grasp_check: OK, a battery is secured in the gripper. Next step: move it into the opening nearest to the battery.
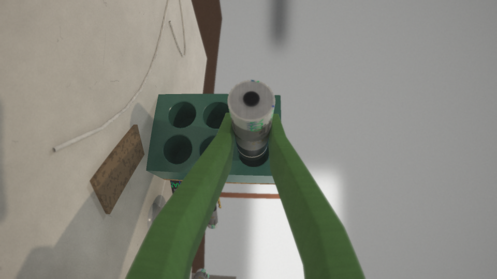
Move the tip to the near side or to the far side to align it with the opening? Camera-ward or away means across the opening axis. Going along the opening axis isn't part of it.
Near side

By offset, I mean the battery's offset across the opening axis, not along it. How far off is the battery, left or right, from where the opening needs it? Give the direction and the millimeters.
1.3 mm left

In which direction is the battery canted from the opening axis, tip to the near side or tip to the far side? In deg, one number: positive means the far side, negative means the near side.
0
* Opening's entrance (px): (253, 151)
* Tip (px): (252, 146)
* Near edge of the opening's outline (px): (253, 166)
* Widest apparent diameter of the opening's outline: 31 px
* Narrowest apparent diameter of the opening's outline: 30 px
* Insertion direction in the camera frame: [0.01, 0.32, 0.95]
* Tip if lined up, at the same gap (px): (253, 148)
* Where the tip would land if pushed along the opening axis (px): (251, 149)
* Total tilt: 1 degree
